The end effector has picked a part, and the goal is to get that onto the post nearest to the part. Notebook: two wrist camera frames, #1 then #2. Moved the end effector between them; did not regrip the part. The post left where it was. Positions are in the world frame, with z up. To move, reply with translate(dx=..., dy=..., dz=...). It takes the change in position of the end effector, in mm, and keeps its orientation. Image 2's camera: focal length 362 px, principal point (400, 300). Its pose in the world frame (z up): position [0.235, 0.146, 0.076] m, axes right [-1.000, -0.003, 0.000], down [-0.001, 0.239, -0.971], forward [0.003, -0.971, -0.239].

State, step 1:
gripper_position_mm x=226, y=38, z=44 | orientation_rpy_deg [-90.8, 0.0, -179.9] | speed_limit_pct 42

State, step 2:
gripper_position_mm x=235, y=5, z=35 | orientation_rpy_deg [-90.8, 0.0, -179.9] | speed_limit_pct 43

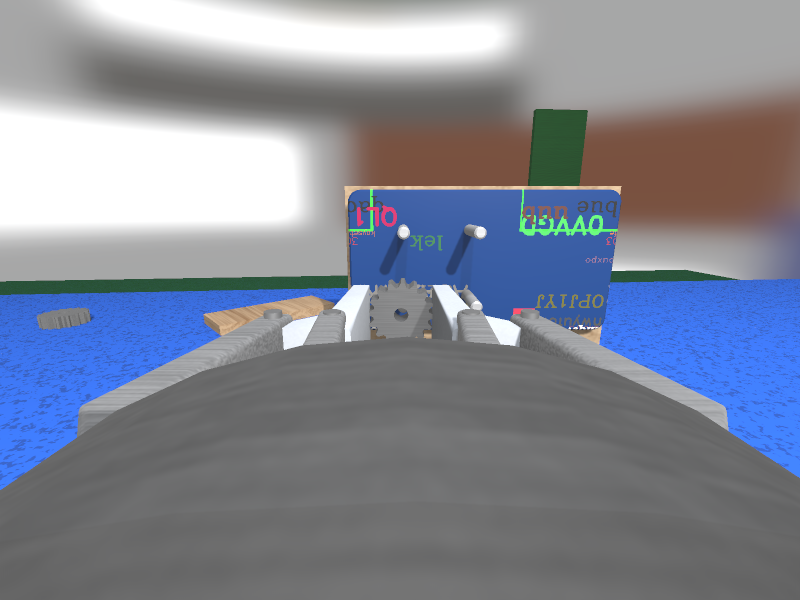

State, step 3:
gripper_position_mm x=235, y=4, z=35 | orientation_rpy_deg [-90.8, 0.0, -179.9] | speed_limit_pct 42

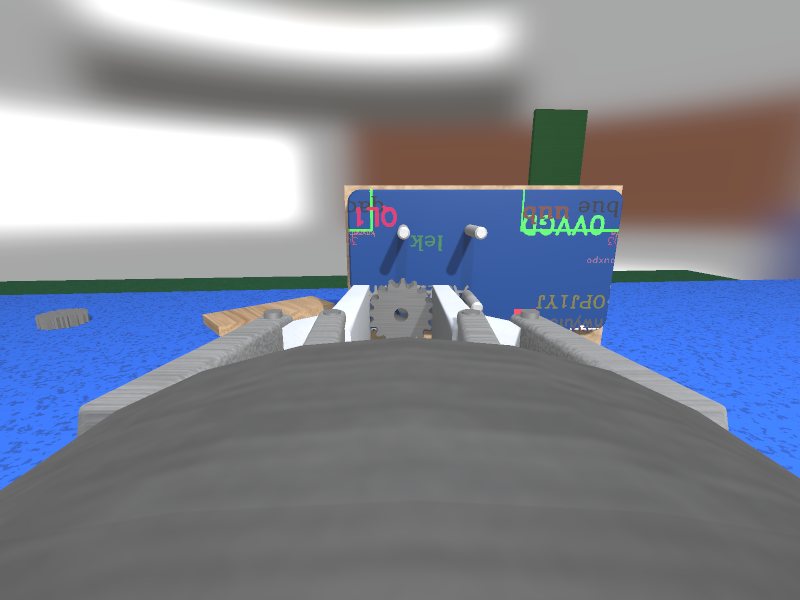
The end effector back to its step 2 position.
translate(dx=0, dy=1, dz=0)
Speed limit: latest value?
42%
